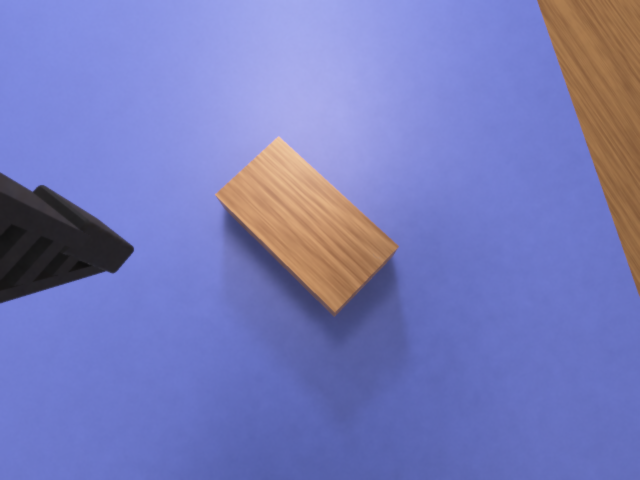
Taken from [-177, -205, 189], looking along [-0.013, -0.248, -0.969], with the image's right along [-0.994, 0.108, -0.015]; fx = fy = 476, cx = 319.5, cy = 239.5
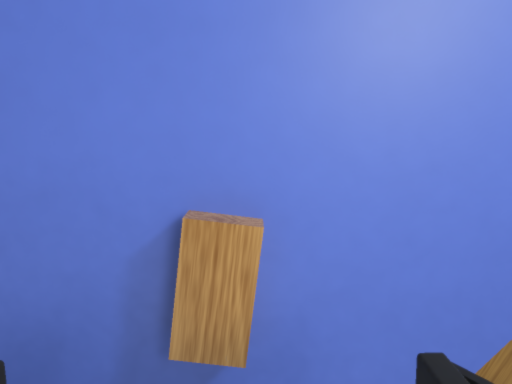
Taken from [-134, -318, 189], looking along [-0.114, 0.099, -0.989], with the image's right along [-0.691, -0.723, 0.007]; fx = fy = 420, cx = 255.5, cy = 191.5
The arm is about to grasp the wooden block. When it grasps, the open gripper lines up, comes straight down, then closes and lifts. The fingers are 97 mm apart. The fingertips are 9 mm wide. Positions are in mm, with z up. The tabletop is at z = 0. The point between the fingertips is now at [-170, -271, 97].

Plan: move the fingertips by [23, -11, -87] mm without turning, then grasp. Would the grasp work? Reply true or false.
false

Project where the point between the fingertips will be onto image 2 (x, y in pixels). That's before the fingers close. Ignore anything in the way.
[211, 208]

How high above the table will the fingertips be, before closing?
10 mm

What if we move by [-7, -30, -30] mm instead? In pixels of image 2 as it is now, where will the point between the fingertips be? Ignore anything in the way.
[306, 272]

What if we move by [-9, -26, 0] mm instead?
[316, 331]

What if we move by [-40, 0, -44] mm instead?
[304, 380]
